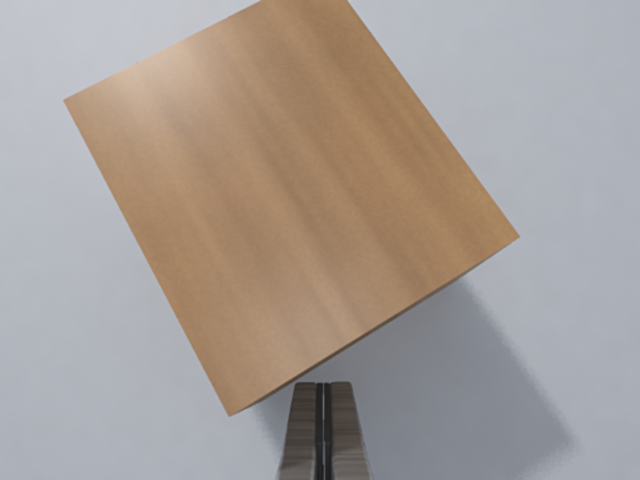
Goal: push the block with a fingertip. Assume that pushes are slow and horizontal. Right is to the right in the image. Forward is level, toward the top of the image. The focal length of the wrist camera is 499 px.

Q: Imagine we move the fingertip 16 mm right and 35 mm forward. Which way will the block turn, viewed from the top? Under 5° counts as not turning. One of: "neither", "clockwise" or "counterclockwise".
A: counterclockwise

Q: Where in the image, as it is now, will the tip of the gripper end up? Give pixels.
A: (381, 286)
